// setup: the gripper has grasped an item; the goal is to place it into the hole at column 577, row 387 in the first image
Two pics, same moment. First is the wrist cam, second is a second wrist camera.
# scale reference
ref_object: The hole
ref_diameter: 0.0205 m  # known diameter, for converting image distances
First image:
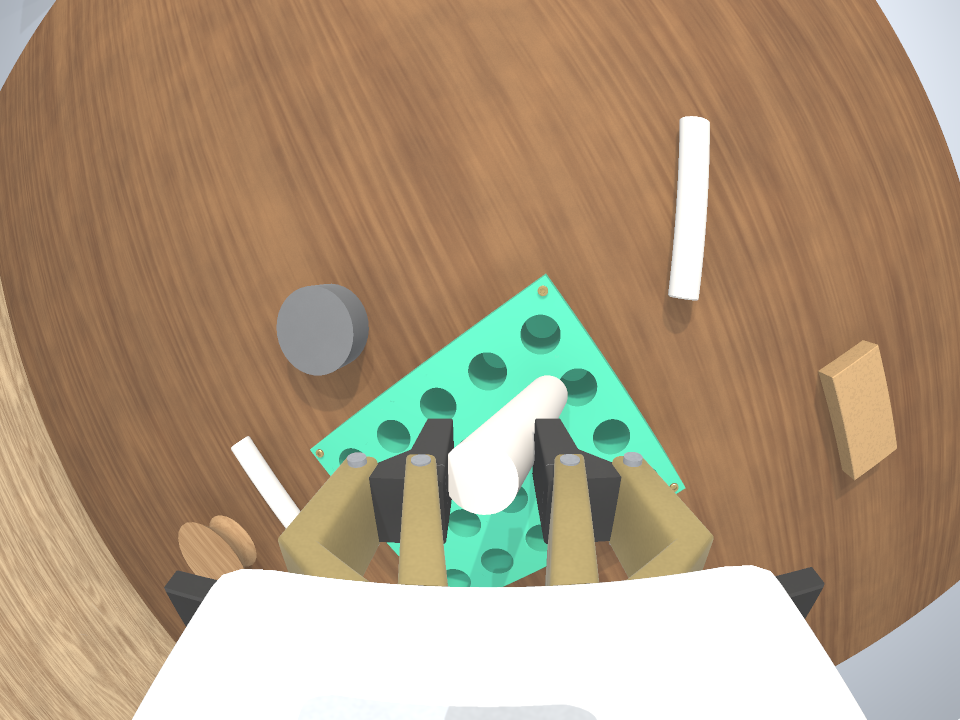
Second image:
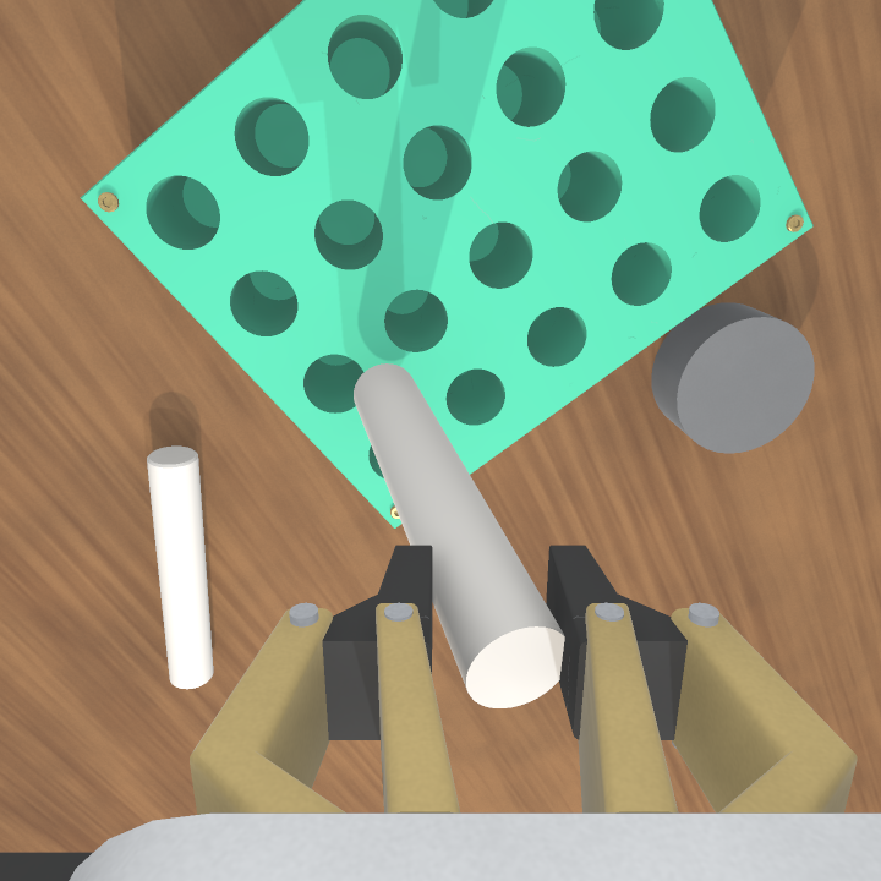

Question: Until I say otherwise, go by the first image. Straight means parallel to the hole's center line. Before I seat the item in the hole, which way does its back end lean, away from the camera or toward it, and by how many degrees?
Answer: Toward the camera, by 7.0 degrees.
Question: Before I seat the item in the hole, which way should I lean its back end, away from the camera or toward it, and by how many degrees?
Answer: Away from the camera, by 7.0 degrees.
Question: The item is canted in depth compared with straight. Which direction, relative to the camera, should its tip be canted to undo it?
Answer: Toward the camera
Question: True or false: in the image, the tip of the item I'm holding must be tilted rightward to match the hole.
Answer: False
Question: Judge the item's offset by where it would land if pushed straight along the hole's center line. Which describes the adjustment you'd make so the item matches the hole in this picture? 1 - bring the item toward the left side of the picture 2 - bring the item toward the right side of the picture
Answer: 2
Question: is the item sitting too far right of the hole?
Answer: no
